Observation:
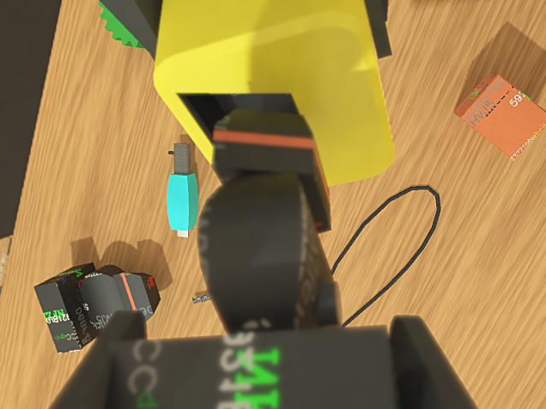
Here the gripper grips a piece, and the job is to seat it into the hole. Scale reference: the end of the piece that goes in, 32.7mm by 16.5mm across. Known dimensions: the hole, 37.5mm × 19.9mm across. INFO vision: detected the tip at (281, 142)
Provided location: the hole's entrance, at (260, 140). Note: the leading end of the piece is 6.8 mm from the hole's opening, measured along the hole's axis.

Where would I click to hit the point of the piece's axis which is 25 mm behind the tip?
(280, 250)

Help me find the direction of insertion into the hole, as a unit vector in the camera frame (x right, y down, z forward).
[-0.03, -0.85, 0.53]

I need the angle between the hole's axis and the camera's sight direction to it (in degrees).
51

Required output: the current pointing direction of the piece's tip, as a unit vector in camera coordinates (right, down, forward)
[0.01, -0.85, 0.52]

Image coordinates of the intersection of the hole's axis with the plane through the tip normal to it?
(260, 164)

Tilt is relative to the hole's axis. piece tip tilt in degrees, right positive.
3

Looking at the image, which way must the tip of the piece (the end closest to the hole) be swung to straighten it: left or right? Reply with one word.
left

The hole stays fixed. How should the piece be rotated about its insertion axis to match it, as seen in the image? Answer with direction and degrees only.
counterclockwise 5 degrees

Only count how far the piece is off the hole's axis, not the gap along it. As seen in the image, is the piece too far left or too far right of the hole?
Too far right

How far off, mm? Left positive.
-4.5 mm

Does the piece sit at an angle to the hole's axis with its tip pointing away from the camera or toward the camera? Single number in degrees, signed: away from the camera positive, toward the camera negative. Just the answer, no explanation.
0

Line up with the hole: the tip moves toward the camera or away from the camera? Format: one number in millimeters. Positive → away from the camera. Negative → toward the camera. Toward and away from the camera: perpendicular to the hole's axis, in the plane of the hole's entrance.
7.3

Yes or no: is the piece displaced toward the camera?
Yes

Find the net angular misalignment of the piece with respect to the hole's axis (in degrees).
3
